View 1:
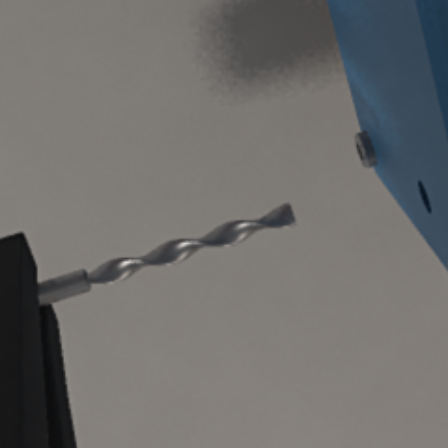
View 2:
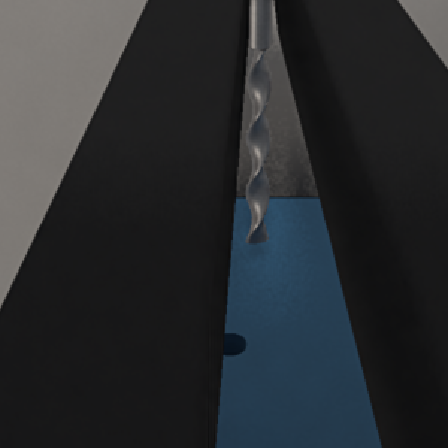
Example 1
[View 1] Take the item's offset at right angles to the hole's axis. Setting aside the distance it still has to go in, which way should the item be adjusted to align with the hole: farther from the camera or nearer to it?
Farther
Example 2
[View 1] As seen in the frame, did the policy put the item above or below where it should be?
Above
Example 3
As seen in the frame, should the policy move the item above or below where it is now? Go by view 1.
Below
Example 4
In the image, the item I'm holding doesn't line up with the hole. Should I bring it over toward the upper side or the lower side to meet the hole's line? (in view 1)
lower
